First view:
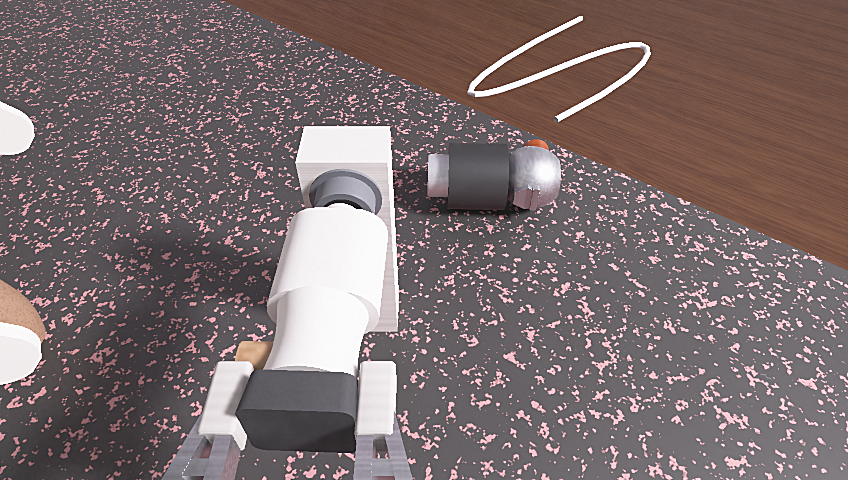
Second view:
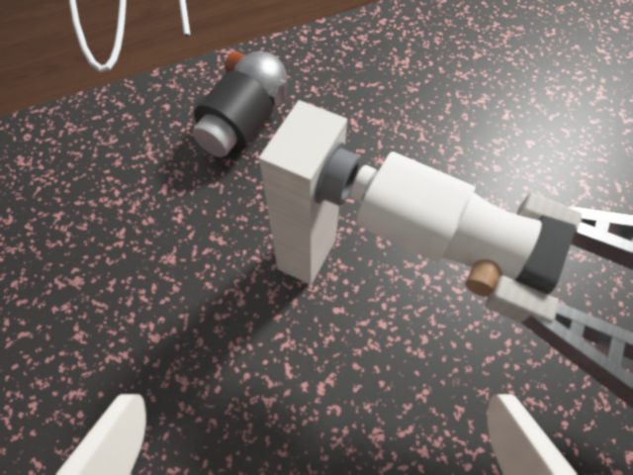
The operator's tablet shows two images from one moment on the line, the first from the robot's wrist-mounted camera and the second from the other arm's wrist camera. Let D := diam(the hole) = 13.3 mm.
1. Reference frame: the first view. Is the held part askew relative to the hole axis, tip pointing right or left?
Right

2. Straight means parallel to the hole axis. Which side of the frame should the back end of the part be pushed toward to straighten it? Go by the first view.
Right

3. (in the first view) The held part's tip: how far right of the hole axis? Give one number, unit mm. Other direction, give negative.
-0.4

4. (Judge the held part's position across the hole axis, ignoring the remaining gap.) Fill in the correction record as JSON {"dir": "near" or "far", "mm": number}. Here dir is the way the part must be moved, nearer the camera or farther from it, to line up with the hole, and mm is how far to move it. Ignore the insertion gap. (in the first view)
{"dir": "far", "mm": 1.9}

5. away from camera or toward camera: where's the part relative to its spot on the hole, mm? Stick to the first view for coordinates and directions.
toward camera, 1.9 mm
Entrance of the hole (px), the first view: (343, 215)
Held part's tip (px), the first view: (342, 217)
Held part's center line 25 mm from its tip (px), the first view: (329, 283)
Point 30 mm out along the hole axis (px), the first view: (332, 295)
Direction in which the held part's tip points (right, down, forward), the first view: [0.04, -0.73, 0.68]
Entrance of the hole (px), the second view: (350, 181)
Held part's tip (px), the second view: (358, 181)
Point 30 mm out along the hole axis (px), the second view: (434, 216)
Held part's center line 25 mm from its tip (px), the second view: (427, 212)
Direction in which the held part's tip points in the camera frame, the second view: [-0.88, -0.43, 0.22]
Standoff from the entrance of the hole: 2.6 mm
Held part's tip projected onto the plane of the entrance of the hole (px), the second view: (350, 178)
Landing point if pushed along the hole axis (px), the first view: (342, 211)
